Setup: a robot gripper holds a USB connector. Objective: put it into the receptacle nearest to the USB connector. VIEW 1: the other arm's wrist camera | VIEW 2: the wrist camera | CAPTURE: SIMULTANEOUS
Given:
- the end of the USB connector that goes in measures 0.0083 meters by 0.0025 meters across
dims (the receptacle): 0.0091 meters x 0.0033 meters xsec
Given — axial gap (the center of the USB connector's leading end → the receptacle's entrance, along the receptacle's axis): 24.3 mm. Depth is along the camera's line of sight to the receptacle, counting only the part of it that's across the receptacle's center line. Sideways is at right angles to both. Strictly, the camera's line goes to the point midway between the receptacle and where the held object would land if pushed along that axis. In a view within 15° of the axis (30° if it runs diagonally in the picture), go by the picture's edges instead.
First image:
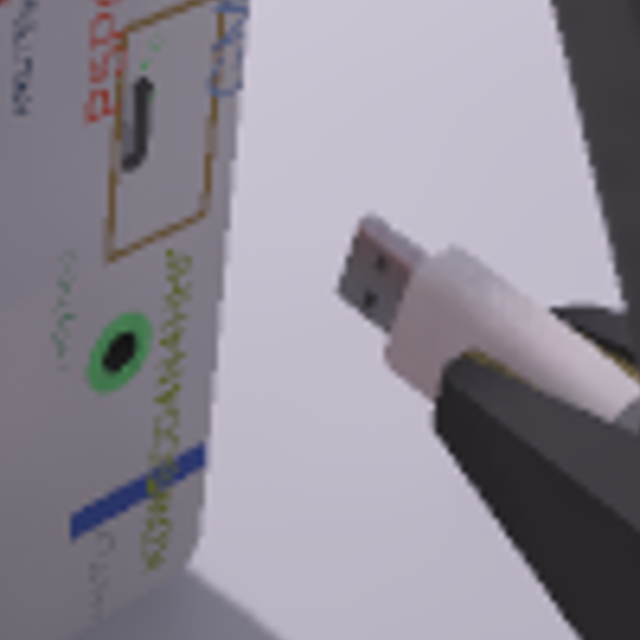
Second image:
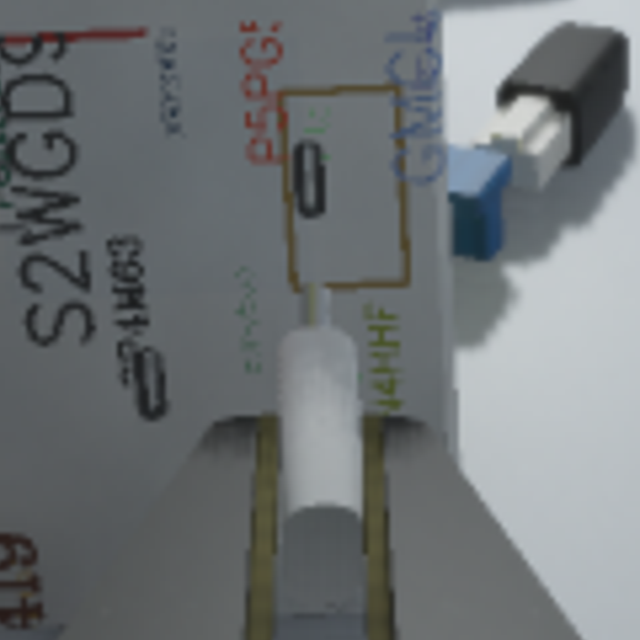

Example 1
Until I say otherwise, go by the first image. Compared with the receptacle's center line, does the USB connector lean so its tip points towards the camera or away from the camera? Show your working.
Tip at (354, 253)
10 mm back along its center line: (449, 327)
If it were straight, that would be at (451, 310)
The difference has a component of 8.2 px away from the camera
At about 6.42 px/mm, that's 8.2 / 6.42 = 1.3 mm
Its back end leans asin(1.3 / 10) = 7° that way, so its tip points towards the camera
Answer: Towards

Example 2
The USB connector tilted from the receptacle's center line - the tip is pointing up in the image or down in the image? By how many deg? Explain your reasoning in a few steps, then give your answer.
Tip at (354, 253)
10 mm back along its center line: (449, 327)
If it were straight, that would be at (451, 310)
The difference has a component of 15.8 px down in the image
At about 12.97 px/mm, that's 15.8 / 12.97 = 1.2 mm
Its back end leans asin(1.2 / 10) = 7° that way, so its tip points up in the image
Answer: Up, 7°

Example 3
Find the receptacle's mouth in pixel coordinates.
(136, 125)

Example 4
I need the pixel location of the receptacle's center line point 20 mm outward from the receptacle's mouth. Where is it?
(309, 226)

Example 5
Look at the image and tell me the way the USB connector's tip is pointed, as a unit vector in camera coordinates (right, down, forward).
[-0.66, -0.47, 0.58]

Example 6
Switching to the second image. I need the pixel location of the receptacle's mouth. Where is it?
(309, 179)

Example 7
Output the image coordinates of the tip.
(314, 316)

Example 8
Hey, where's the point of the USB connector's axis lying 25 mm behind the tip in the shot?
(323, 545)

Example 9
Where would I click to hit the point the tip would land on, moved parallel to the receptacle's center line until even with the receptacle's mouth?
(315, 184)

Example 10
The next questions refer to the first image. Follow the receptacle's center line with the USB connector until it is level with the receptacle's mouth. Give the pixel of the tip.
(141, 129)

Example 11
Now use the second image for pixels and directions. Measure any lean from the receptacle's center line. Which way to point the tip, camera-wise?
Away from the camera.

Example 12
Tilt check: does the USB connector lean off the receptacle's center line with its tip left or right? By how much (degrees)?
Left, 2°

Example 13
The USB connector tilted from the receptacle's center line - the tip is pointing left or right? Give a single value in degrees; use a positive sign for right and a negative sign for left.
-2
